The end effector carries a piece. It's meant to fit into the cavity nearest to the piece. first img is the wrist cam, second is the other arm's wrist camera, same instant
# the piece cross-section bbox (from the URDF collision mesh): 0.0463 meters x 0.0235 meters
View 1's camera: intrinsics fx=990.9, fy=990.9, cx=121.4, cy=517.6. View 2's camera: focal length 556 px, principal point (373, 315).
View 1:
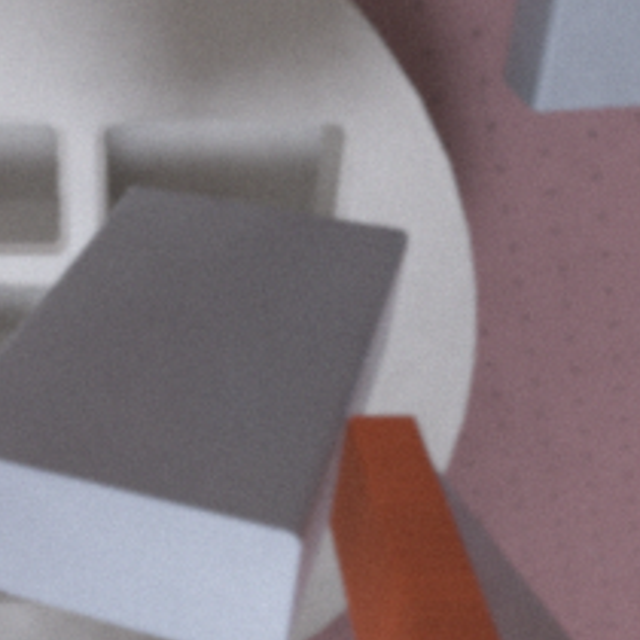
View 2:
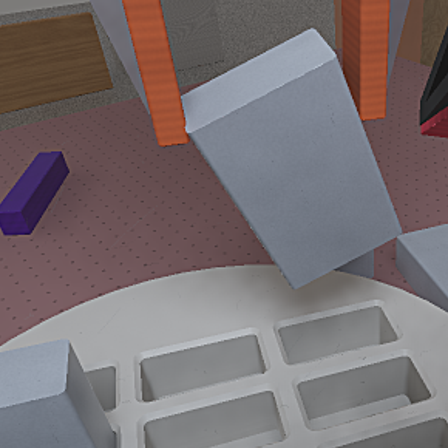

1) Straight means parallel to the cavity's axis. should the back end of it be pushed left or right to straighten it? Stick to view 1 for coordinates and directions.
right

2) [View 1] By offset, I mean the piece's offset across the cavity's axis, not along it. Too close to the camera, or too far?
Too close.

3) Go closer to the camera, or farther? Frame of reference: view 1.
Farther.

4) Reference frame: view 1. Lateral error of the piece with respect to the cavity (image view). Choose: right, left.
Right
